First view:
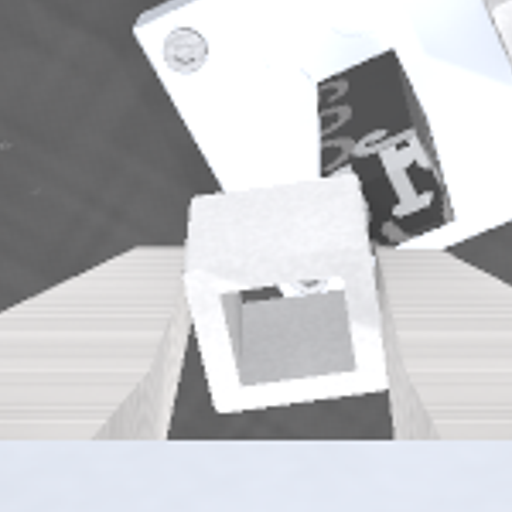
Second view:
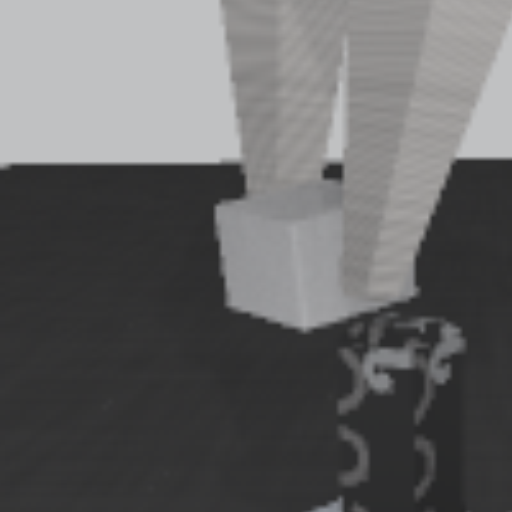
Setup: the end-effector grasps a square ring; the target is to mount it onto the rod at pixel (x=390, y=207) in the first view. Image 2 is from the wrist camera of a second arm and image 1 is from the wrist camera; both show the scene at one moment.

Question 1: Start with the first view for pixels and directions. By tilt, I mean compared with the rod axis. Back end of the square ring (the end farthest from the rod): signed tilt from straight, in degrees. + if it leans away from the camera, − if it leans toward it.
6°

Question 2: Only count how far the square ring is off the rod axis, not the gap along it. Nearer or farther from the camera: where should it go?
nearer

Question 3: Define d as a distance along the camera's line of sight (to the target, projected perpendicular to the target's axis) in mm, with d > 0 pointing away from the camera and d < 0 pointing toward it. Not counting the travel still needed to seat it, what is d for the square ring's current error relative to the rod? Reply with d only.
4.3

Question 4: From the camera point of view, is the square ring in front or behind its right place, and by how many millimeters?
Behind, 4.3 mm

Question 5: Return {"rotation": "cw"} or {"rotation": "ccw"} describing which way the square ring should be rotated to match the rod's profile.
{"rotation": "ccw"}

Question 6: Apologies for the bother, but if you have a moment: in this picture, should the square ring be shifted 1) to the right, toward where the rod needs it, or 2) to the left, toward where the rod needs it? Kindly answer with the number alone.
1

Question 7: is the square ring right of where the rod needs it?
no

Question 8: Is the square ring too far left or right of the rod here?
left

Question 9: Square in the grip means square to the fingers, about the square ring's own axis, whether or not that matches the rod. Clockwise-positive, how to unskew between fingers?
+8°
